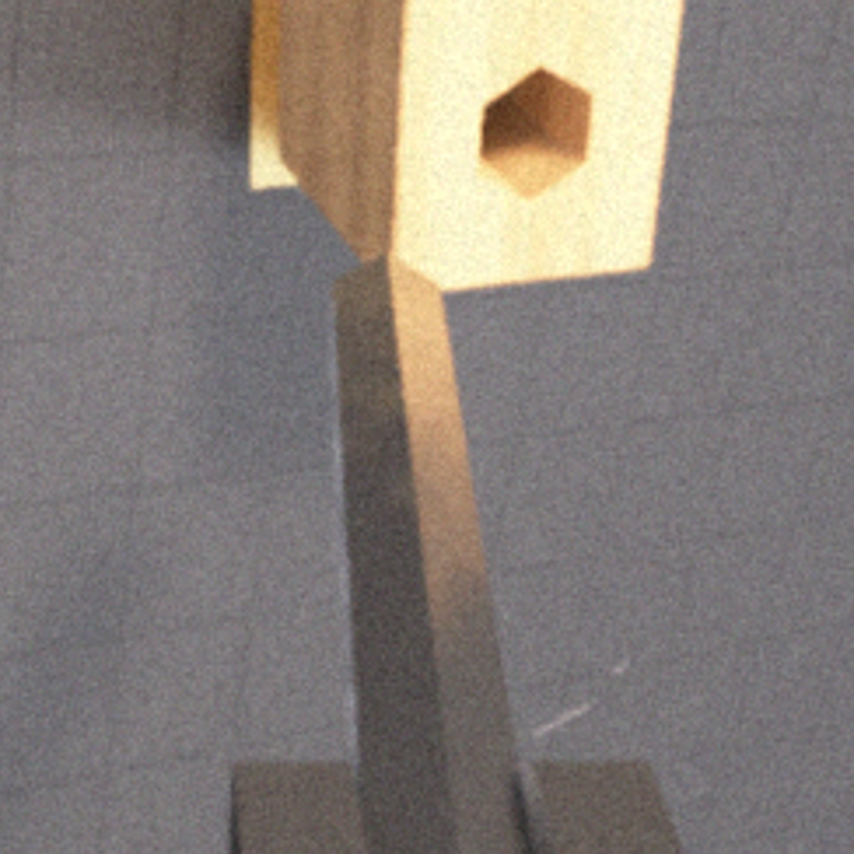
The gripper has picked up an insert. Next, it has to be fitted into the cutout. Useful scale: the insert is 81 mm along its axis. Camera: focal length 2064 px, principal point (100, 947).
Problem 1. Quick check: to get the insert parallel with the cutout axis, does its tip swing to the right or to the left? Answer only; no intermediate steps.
Left
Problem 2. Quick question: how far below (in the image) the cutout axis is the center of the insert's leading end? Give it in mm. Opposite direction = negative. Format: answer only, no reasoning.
7.9
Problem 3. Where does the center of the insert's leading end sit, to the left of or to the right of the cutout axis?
Left
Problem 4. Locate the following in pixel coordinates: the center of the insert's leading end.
(382, 311)
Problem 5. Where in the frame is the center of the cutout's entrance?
(535, 136)
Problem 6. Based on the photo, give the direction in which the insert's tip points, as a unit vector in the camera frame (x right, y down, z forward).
[0.07, -0.61, 0.79]
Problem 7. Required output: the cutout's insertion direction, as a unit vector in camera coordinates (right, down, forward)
[-0.19, -0.61, 0.77]
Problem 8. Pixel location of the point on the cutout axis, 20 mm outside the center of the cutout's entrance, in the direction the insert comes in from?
(631, 219)
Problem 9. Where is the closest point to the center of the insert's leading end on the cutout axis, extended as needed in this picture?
(600, 192)
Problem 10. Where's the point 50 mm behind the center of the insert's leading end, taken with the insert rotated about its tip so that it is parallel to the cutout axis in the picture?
(640, 633)
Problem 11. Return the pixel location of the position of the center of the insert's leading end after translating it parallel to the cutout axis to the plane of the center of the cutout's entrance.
(332, 248)
